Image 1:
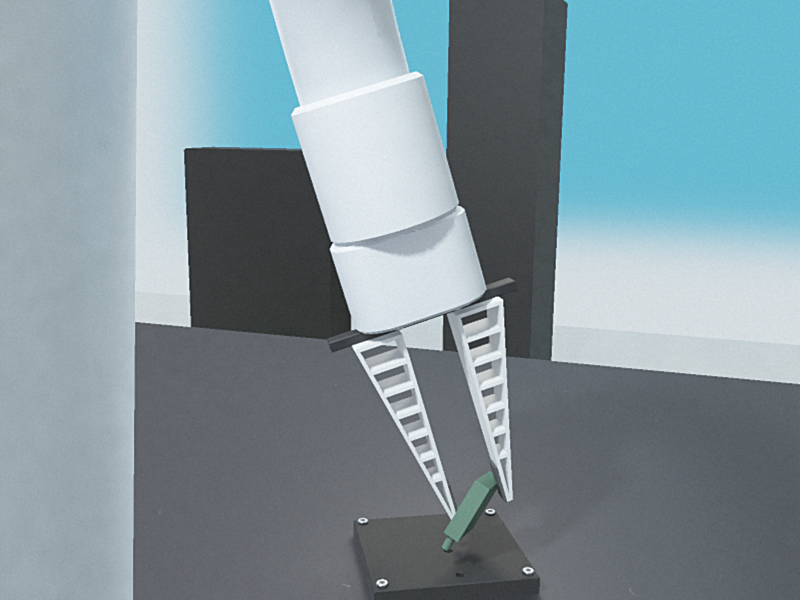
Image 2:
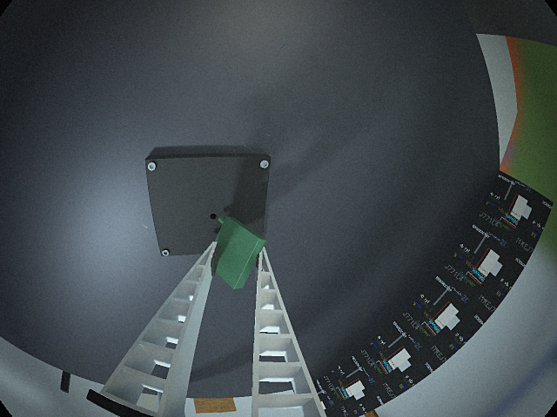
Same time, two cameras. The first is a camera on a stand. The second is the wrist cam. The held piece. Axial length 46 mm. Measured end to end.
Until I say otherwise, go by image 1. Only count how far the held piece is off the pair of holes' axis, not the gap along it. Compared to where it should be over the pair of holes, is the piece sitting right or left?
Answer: left
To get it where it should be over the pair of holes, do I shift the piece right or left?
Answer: right
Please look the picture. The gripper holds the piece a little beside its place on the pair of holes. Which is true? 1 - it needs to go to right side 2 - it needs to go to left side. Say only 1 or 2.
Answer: 1
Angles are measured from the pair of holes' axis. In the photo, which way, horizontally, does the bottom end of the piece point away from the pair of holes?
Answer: Left
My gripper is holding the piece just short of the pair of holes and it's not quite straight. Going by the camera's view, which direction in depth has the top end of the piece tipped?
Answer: Away from the camera
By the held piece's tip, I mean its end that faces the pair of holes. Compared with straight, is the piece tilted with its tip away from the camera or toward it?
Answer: It's tilted with its tip toward the camera.
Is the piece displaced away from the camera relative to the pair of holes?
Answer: Yes
